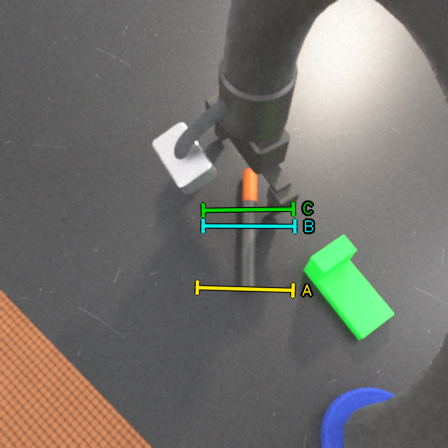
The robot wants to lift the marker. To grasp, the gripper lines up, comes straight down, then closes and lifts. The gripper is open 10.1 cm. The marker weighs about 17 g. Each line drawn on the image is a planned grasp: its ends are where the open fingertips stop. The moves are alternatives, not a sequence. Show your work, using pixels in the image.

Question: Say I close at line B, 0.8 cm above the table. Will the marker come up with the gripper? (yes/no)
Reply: Open fingertips: (203, 225) and (294, 226)
Way in: clear.
The fingers overlap it by 0.8 cm from their tips.
Width at the pads: 1.5 cm
Once gripped, the pads press on it about 5° from head-on.
Weight: about 17 g
Center of mass: (249, 226), 0.1 cm horizontally from the middle of where it's gripped
The pads can hold that.
Answer: yes

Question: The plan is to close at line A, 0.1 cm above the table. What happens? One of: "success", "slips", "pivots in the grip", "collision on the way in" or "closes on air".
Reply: Open fingertips: (197, 287) and (293, 290)
Way in: a finger hits the stepped block at (321, 270).
Answer: collision on the way in
